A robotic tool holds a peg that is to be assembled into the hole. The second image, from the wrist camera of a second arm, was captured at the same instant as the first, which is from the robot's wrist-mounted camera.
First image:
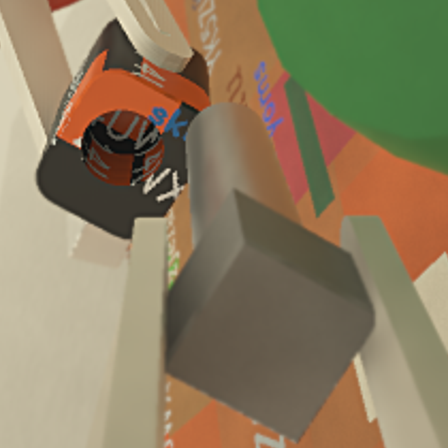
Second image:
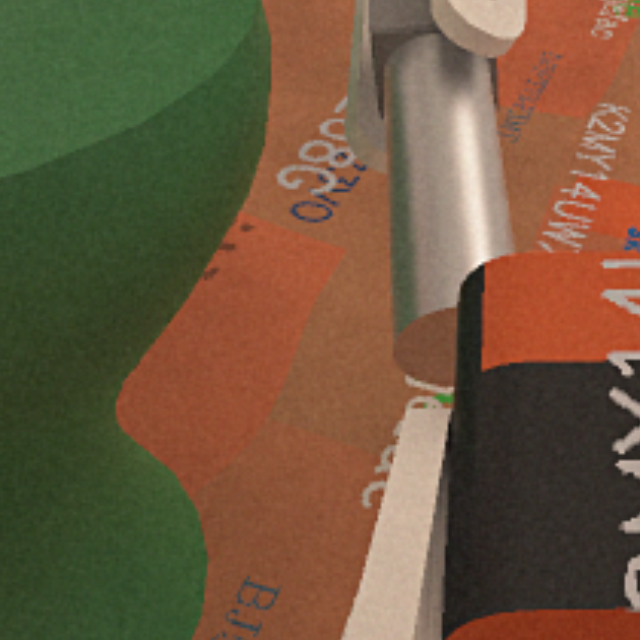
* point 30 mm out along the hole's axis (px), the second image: (589, 127)
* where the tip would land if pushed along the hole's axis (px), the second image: (457, 415)
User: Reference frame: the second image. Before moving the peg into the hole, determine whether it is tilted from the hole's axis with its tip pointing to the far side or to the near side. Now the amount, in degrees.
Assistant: far side, 2°
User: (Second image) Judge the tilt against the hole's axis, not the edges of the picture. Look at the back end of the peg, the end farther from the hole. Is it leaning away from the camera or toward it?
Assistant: Toward it
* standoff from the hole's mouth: 8.8 mm
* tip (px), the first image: (227, 142)
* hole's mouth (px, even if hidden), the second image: (604, 330)
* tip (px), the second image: (461, 347)
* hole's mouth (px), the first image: (122, 148)
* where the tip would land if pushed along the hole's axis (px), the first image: (225, 121)
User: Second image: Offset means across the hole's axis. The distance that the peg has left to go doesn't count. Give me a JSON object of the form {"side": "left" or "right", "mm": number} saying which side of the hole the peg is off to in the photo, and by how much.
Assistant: {"side": "left", "mm": 15.3}
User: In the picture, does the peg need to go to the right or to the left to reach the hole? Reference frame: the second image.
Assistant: It needs to go to the right.
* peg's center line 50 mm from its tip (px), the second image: (435, 59)
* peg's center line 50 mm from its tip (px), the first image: (260, 293)
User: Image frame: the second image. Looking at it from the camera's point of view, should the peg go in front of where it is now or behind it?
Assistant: front
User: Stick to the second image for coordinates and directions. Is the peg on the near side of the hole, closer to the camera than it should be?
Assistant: No
